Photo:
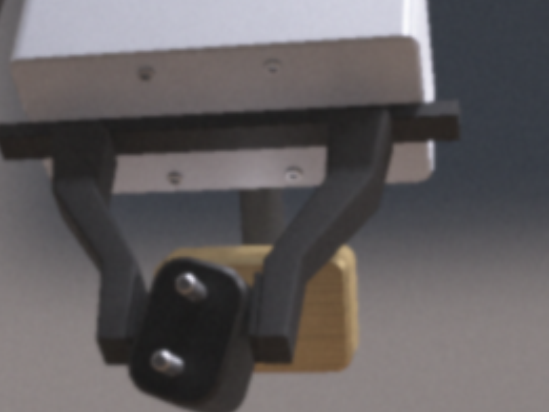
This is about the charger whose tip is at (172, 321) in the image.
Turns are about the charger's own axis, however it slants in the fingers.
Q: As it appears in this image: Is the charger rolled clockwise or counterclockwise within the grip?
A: clockwise
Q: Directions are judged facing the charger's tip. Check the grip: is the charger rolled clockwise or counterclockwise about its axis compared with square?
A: clockwise
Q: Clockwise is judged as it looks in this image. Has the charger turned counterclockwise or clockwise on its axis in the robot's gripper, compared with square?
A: clockwise
